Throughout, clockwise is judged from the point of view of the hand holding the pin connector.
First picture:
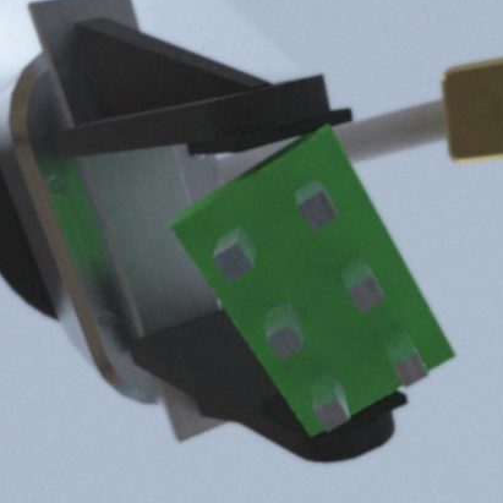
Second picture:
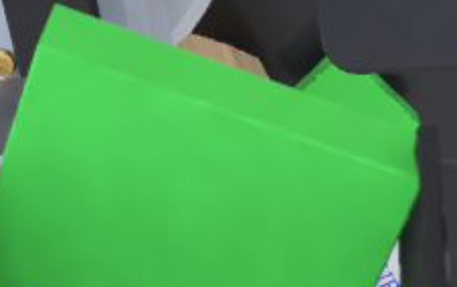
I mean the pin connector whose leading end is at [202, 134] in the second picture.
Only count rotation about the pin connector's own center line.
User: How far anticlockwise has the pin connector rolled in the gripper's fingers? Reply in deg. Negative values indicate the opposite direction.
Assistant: -17.8
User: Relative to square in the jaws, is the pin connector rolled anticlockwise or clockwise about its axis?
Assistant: clockwise
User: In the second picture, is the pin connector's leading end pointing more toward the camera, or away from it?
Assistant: away
